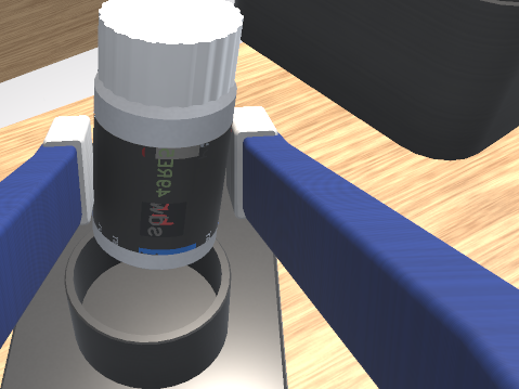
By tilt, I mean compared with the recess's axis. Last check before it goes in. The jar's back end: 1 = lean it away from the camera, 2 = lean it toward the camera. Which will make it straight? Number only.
2

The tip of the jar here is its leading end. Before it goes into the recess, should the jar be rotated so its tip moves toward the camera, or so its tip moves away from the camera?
It should be rotated so its tip moves away from the camera.

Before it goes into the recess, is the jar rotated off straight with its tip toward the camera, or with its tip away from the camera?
It's rotated with its tip toward the camera.

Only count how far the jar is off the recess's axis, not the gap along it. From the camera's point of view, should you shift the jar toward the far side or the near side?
The far side

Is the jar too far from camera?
No

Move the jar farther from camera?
Yes

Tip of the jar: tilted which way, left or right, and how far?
6° to the left

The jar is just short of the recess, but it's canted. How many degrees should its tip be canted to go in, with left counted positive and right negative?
-6°

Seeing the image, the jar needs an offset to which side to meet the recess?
The left

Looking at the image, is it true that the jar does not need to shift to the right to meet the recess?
Yes

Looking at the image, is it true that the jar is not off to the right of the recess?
No
